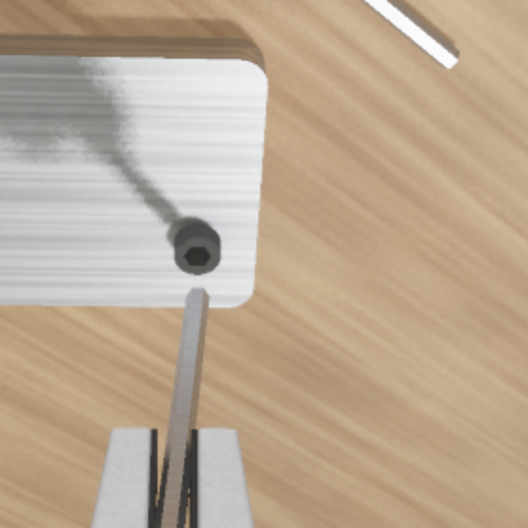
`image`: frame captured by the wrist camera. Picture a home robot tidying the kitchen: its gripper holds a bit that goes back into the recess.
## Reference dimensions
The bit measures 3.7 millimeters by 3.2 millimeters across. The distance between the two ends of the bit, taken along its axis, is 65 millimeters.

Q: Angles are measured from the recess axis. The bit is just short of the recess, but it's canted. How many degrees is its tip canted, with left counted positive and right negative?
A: -4°
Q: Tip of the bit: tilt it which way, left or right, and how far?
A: 4° to the left
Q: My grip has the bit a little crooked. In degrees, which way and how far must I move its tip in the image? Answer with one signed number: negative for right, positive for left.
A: 4°
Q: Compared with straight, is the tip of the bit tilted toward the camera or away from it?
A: The tip is tilted 5° away from the camera.
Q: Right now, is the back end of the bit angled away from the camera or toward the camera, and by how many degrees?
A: Toward the camera, 5 degrees
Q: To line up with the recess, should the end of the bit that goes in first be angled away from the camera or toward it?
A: toward
